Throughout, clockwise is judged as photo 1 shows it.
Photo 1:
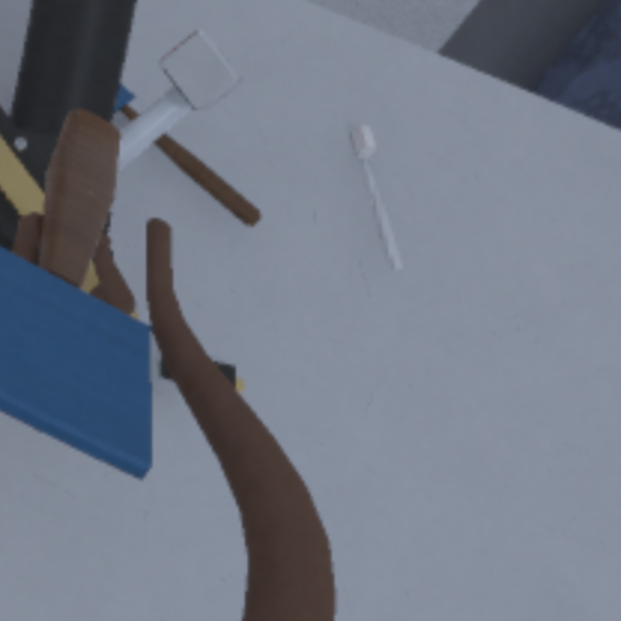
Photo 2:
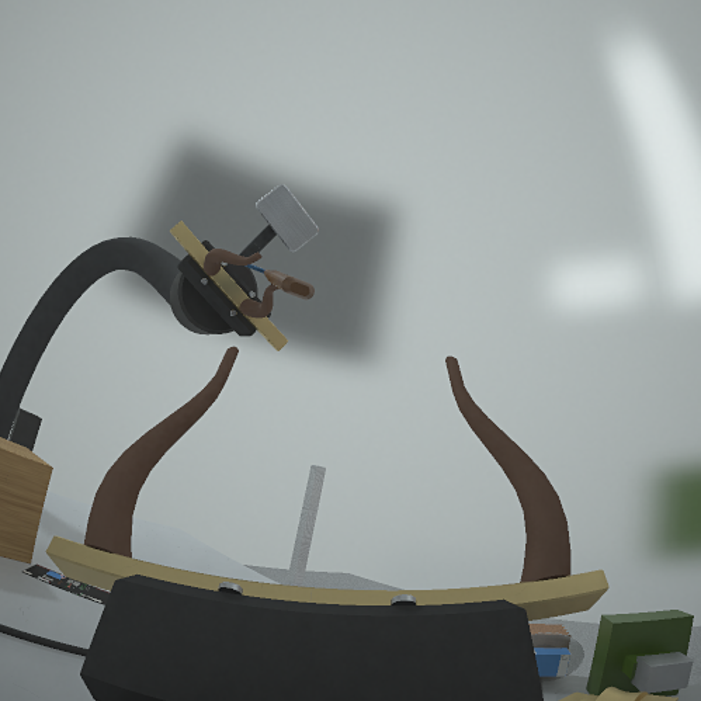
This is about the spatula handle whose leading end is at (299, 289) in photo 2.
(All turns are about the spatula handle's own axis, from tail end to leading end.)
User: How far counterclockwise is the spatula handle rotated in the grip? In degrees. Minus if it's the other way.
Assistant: -27
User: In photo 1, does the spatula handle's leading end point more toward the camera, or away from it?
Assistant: away
